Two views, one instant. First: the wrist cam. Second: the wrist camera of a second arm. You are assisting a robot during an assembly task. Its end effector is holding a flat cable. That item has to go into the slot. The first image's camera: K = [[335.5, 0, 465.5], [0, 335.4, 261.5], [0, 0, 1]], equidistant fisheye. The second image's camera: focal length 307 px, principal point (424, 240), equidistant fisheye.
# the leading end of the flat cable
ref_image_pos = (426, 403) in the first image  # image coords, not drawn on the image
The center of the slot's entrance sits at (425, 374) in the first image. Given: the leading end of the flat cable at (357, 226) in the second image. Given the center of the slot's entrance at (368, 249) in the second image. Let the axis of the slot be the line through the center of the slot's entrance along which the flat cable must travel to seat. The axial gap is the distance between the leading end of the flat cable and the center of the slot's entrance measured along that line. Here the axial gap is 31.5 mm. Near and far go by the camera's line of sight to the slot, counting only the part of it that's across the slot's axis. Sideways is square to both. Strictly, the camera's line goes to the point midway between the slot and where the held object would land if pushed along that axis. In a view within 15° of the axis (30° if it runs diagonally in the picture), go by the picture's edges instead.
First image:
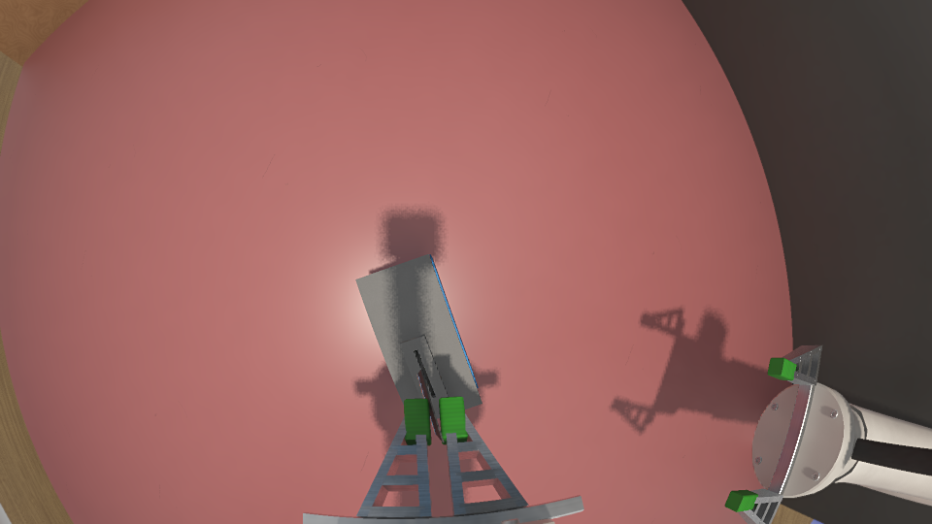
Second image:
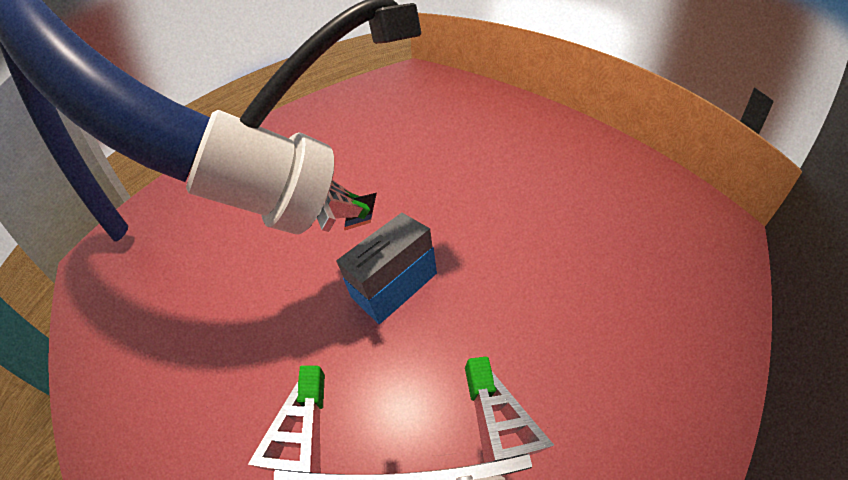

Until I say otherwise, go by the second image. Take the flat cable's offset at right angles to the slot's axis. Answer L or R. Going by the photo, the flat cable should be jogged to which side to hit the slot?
R

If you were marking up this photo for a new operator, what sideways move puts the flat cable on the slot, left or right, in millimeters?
Right, 3.0 mm

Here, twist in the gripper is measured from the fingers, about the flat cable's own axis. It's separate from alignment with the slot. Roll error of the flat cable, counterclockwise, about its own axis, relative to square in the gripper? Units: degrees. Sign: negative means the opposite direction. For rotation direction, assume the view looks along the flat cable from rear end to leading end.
13

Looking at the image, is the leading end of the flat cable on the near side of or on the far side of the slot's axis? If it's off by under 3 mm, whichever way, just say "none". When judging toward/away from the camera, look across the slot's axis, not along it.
none

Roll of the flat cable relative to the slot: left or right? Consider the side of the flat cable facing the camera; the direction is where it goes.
Left

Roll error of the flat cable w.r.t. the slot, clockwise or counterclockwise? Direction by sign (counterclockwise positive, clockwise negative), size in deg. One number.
-5
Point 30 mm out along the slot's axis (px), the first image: (423, 395)
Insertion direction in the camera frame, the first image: [-0.09, 0.02, 1.00]
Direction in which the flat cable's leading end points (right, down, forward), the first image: [-0.18, 0.38, 0.91]
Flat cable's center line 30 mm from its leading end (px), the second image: (362, 197)
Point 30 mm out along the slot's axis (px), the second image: (360, 225)
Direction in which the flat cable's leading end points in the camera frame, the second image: [-0.27, 0.74, 0.62]
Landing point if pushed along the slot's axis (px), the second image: (366, 251)
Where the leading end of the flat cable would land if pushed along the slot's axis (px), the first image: (427, 380)

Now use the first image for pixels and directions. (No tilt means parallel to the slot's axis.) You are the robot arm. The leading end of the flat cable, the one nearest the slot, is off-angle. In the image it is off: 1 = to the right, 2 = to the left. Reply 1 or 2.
2

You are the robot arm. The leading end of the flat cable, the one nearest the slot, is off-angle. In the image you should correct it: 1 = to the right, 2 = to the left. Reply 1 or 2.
1

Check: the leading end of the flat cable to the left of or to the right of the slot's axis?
Right

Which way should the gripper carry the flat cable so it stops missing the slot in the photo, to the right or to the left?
It should carry it to the left.
